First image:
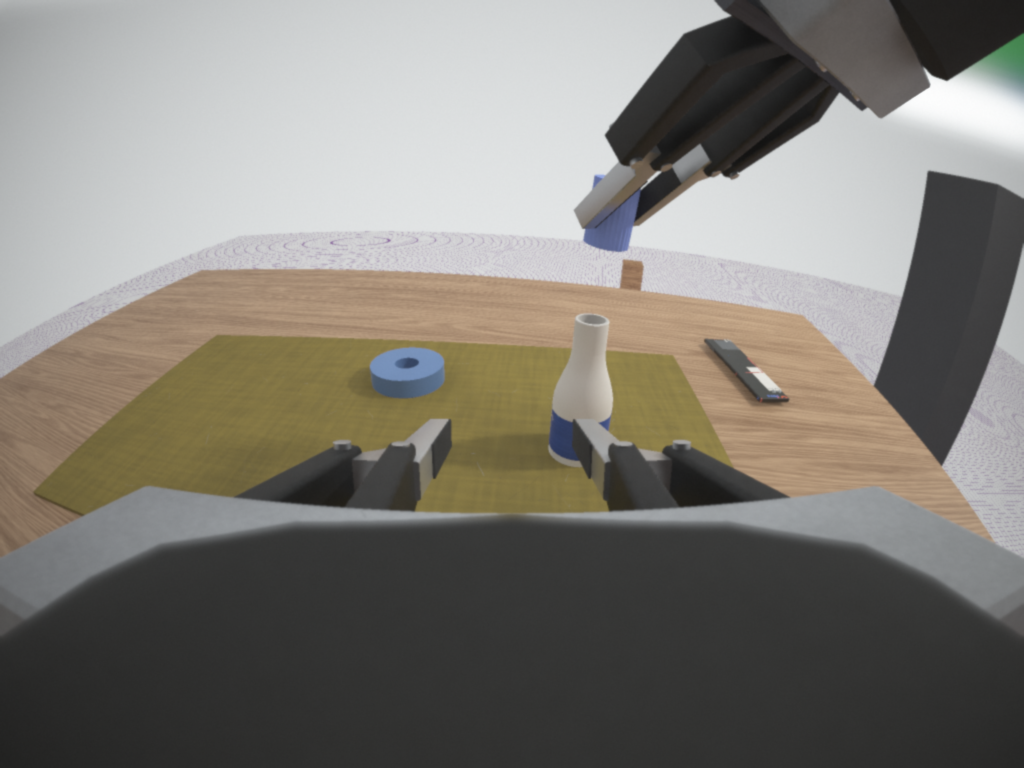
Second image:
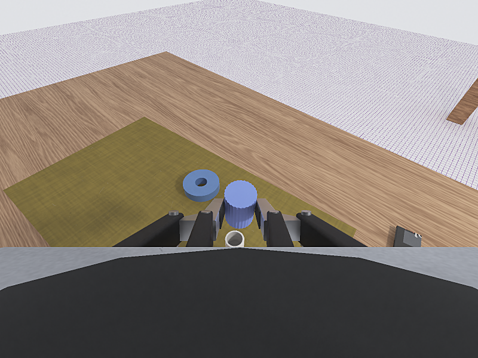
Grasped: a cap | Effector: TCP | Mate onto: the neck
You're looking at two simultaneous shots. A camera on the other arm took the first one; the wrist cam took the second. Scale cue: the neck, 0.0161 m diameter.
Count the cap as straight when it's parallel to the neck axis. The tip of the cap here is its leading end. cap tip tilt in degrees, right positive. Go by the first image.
-6

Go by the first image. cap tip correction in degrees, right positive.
6

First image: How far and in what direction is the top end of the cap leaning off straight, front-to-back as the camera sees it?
4° toward the camera

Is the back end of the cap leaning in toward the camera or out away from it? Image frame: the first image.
toward

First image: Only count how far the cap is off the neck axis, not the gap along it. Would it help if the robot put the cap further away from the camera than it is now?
No

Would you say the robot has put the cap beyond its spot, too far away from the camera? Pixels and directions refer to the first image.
Yes

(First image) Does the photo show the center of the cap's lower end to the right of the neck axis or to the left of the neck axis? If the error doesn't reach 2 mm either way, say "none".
right

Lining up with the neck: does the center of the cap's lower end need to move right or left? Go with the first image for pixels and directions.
left

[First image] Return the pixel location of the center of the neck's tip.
(592, 319)

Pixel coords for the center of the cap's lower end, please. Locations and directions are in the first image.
(605, 244)

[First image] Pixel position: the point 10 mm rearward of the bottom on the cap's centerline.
(609, 222)

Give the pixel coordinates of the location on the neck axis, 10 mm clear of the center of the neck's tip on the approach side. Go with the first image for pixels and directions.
(594, 298)

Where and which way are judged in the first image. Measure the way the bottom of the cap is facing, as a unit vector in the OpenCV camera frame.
[-0.12, 0.82, 0.56]

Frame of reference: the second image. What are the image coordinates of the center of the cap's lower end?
(239, 215)

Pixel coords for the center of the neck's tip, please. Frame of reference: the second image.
(234, 238)

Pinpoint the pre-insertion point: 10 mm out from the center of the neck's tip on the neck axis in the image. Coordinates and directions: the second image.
(234, 232)

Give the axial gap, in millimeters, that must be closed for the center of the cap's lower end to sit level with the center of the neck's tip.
35.3 mm

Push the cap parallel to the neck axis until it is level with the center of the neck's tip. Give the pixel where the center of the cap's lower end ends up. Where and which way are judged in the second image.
(238, 239)

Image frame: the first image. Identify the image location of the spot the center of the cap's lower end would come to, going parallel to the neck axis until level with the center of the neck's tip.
(598, 318)
